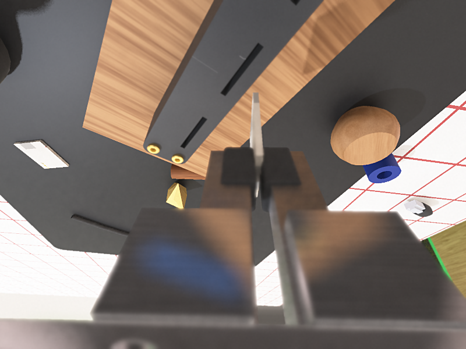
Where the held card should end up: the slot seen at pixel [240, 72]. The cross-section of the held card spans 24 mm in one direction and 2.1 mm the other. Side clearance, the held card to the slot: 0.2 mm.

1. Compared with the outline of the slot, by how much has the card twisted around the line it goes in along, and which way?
Anticlockwise, 36°.
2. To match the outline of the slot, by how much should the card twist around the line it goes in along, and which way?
Clockwise, 36°.
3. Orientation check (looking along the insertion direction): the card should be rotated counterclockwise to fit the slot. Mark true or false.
False
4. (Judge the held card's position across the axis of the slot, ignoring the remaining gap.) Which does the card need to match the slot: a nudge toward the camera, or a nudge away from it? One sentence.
It needs a nudge toward the camera.
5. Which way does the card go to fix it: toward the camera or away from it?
Toward the camera, 16.6 mm.
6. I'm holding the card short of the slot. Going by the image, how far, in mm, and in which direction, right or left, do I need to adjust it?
4.9 mm, left
